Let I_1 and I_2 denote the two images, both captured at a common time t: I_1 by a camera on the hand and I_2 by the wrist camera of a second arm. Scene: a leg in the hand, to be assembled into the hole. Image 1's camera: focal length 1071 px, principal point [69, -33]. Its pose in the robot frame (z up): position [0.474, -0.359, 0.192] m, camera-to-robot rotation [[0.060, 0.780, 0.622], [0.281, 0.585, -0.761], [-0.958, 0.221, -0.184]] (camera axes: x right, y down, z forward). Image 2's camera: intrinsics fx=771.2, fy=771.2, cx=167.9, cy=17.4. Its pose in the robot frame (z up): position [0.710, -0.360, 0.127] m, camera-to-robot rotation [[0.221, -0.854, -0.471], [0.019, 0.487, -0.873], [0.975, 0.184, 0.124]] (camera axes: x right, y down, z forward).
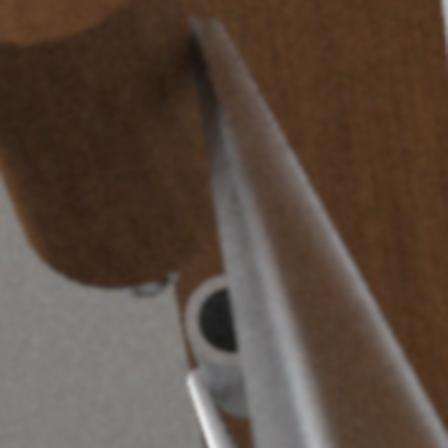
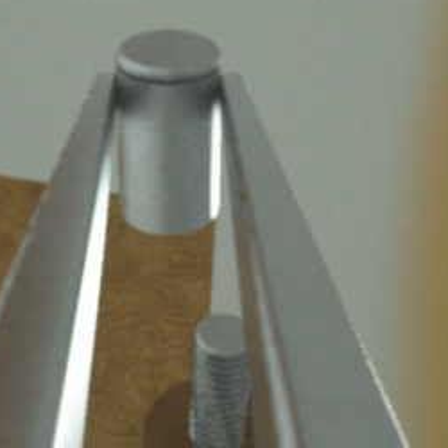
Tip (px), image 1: [145, 267]
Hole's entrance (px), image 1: [231, 319]
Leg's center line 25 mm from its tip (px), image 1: [117, 183]
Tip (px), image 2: [224, 332]
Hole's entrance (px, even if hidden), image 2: [168, 204]
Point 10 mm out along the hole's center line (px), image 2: [168, 257]
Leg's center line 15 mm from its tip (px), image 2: [219, 399]
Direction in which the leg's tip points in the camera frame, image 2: [0.03, -0.93, -0.35]
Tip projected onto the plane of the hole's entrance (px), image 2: [229, 199]
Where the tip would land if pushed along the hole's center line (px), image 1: [174, 336]

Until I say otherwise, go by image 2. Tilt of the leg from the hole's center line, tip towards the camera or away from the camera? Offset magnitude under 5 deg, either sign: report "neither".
neither

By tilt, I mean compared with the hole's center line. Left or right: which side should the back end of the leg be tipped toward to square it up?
Right

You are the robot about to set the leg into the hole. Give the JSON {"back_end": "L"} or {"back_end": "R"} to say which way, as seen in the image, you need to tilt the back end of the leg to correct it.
{"back_end": "R"}

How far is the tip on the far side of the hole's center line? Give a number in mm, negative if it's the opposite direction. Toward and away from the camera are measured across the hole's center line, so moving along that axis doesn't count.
1.8

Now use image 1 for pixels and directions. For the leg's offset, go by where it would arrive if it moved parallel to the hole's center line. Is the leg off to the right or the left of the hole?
It's off to the left.

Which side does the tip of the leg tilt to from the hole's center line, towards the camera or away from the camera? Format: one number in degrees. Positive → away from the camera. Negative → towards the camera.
1

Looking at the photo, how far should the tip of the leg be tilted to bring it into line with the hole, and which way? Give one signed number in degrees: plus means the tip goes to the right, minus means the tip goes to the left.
2°

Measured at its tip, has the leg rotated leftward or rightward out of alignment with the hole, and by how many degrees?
Leftward, 2°
